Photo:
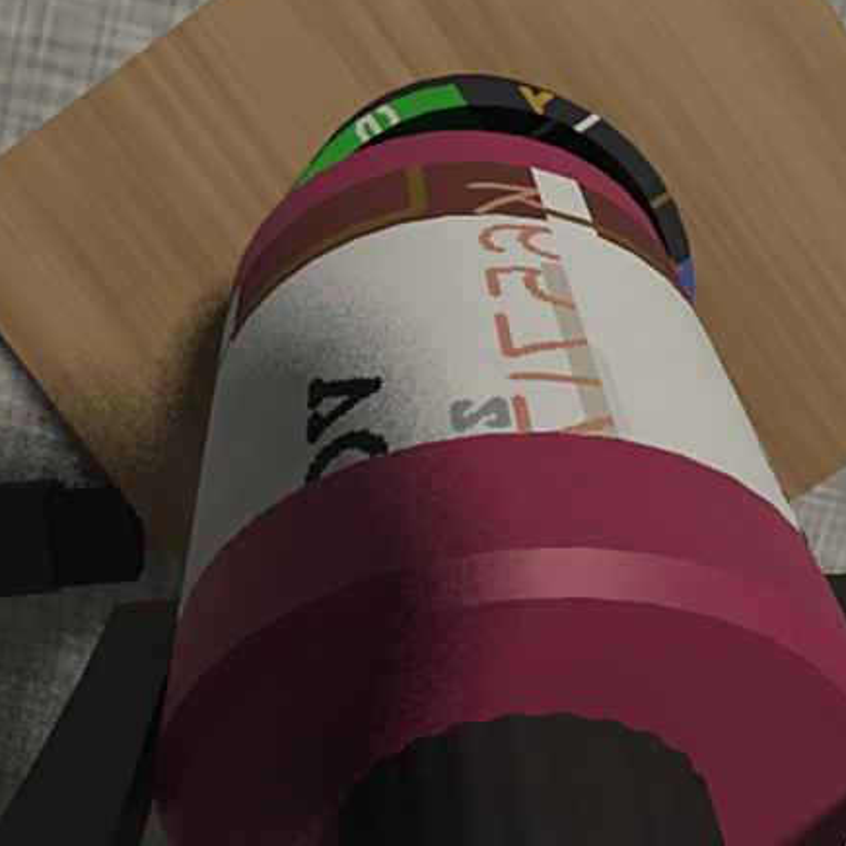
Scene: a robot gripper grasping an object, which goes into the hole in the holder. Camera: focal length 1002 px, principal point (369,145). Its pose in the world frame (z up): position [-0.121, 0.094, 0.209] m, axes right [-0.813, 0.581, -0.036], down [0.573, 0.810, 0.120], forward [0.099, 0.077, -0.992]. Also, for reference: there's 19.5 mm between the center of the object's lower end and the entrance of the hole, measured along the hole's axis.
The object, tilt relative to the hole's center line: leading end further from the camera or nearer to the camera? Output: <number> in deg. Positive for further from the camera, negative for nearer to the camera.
-22
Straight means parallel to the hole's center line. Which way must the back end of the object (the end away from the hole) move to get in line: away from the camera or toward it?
Toward it
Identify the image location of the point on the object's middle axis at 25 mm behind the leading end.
(471,467)
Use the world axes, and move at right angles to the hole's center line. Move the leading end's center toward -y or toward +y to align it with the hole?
+y
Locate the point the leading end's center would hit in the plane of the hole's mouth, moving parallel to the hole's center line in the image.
(443,276)
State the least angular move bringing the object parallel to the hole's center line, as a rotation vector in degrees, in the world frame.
[20, -10, 0]
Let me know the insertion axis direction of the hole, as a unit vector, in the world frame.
[0.00, 0.00, -1.00]
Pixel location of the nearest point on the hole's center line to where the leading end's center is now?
(489,338)
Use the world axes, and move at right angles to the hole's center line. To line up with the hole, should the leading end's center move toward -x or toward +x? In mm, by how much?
2.5 mm -x
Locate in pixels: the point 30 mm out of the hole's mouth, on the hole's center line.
(497,366)
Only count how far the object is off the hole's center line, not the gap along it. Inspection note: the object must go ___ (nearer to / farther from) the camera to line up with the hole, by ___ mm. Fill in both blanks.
Farther from, 3.9 mm
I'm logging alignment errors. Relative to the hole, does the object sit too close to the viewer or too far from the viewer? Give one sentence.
It sits too close to the viewer.
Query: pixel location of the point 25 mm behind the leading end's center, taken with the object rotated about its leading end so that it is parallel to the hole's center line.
(459,386)
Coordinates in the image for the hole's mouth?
(478,296)
